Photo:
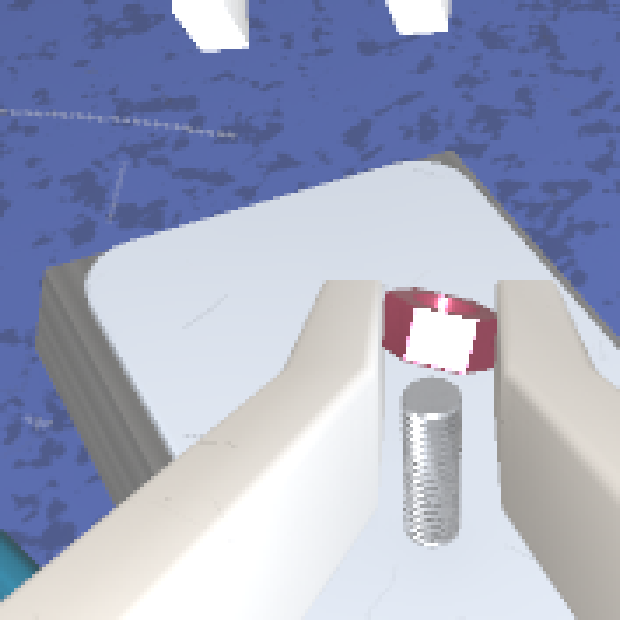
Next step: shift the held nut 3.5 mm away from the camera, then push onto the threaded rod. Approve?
Not yet. Tilt the held nut's tail end 13 degrees left and 29 degrees toward the camera, pivoting on its leading end. Then make that move, and push it straight on.
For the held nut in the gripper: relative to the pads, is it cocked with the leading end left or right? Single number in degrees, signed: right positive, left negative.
-13
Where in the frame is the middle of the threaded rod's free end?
(432, 396)
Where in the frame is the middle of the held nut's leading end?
(433, 357)
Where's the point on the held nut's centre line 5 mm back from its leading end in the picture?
(446, 305)
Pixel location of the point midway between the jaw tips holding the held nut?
(439, 348)
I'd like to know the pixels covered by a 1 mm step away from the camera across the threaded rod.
7.1
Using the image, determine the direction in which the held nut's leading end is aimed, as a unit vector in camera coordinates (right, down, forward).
[-0.23, 0.95, 0.23]
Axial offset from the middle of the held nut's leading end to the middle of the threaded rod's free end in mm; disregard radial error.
8.2 mm
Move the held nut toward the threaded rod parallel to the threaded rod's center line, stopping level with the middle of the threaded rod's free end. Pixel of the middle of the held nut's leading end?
(433, 421)
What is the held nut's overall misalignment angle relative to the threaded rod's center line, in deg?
32
